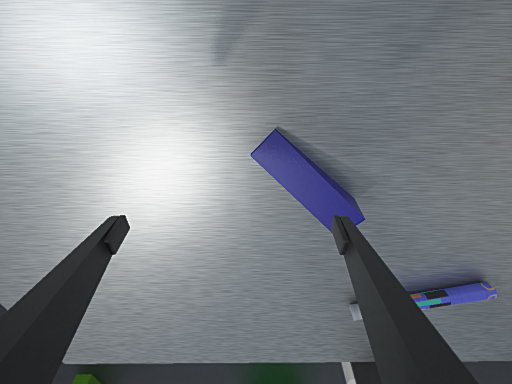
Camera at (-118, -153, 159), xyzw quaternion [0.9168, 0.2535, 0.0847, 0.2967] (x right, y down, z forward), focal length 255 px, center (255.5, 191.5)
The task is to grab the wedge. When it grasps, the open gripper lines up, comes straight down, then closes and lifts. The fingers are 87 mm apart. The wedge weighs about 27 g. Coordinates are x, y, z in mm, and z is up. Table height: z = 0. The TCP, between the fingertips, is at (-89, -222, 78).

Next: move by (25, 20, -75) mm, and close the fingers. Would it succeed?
No.

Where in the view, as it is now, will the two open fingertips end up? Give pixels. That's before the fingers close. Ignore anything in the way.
(221, 138) and (353, 138)
